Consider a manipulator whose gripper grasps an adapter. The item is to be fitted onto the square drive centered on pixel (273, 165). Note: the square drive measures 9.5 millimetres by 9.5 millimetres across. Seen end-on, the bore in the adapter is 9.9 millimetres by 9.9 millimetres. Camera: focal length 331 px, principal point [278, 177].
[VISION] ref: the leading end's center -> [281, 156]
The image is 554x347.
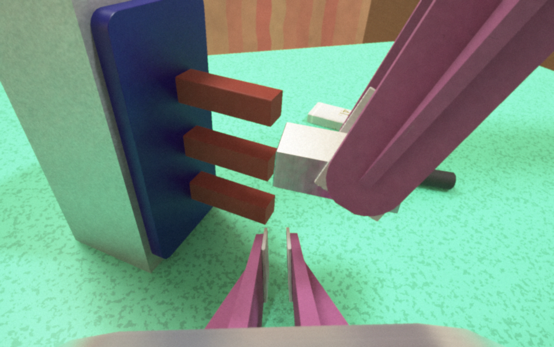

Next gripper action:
Tilt the adapter's rear end 5° toward the bottom of the picture and 6° toward the viewer, pivoting on its leading end. Twist it 11° anticlockwise, as seen from its rear end. Shift the adapter 0.3 cm toward the bottom of the picture and 2.6 cm away from the viewer. Then slide it straight on.
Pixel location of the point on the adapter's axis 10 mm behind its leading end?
[316, 163]
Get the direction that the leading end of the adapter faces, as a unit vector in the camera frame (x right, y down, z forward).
[-0.96, -0.21, 0.17]
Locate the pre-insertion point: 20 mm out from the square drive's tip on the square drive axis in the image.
[325, 180]
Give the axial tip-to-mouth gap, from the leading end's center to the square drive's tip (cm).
1.0
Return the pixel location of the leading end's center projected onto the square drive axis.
[298, 172]
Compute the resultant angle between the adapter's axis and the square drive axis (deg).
8
